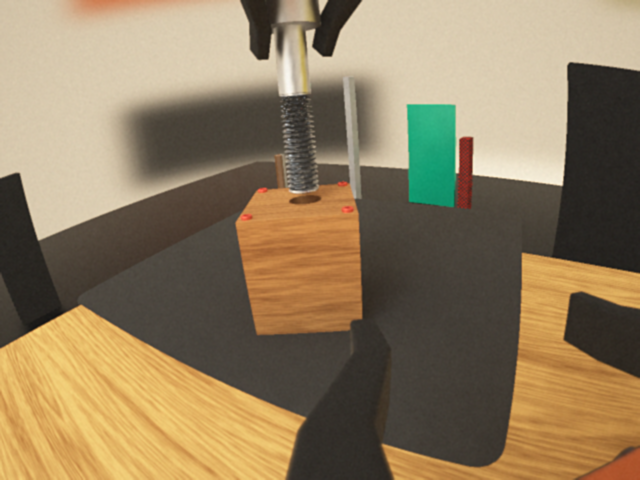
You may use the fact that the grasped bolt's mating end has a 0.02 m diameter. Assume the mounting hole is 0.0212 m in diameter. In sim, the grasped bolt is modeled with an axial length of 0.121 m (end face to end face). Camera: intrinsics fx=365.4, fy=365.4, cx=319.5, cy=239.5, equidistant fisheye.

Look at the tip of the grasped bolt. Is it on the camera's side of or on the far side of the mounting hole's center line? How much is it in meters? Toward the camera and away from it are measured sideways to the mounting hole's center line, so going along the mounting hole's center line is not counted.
Can't tell exactly from this view: somewhere between 0.0040 m to the camera's side and 0.0070 m to the far side. I'd look again from closer, or from another side.
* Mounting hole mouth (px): [305, 199]
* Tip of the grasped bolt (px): [303, 190]
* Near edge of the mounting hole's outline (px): [305, 204]
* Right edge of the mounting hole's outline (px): [321, 198]
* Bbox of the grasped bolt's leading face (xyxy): [289, 186, 317, 193]
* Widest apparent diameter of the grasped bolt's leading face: 28 px
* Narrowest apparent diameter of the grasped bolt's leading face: 7 px
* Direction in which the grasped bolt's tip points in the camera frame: [0.08, 0.92, 0.38]
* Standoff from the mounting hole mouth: 0.0063 m
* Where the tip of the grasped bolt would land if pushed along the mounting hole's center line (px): [304, 199]
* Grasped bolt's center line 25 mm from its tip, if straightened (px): [300, 151]
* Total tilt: 0°
